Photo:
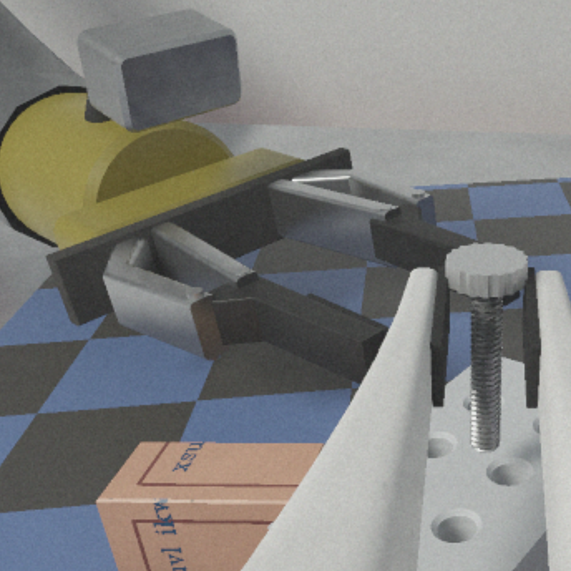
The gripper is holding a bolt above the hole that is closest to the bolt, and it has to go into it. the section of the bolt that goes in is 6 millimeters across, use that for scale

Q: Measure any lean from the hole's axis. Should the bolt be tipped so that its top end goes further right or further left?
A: left

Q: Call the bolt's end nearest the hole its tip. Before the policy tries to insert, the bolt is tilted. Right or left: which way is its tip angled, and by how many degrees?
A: Left, 3 degrees

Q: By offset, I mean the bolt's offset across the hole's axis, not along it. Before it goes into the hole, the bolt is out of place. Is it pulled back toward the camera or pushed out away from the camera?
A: Pulled back

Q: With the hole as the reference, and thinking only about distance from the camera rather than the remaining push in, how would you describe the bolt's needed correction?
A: Further from the camera

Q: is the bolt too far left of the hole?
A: yes
